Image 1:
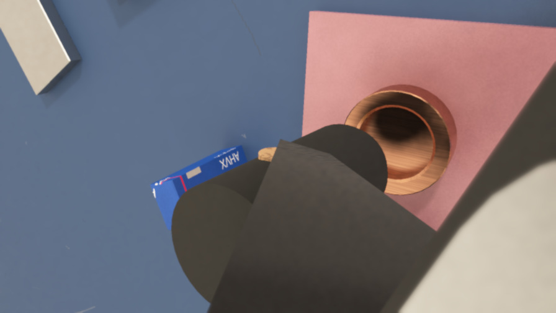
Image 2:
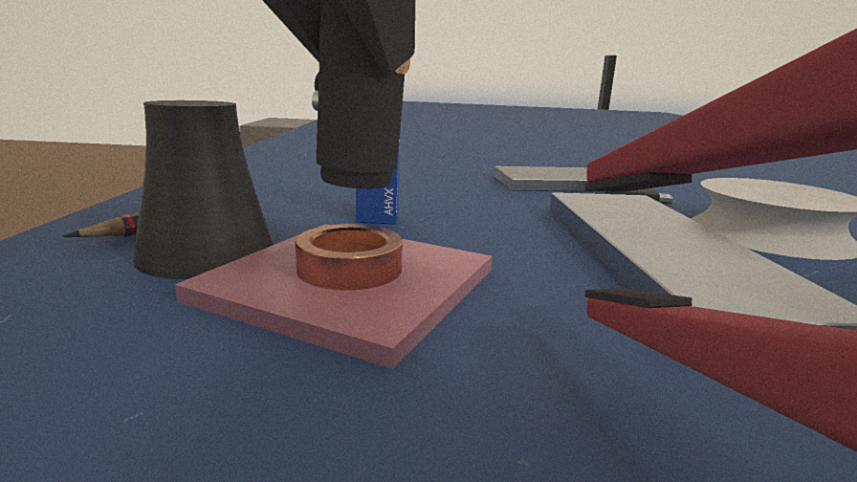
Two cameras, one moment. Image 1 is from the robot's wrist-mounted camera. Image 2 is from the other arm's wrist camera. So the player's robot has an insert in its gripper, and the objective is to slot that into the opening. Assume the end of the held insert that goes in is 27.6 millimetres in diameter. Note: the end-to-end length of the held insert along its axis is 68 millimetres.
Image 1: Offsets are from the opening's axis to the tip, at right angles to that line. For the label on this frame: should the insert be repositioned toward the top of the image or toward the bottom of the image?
Top
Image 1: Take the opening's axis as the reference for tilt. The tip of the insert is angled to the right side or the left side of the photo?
It is angled to the right side.
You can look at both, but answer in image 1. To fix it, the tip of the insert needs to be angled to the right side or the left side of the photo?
It needs to be angled to the left side.
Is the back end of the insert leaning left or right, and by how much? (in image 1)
Left, 1.9°
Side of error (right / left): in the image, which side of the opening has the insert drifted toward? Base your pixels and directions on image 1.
Left
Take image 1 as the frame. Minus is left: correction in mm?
8.7 mm
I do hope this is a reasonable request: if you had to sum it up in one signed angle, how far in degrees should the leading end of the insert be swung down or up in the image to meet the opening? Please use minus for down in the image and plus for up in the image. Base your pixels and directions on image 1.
+2.9°
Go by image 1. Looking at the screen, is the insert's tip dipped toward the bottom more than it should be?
Yes
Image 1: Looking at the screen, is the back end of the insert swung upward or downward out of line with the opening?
upward
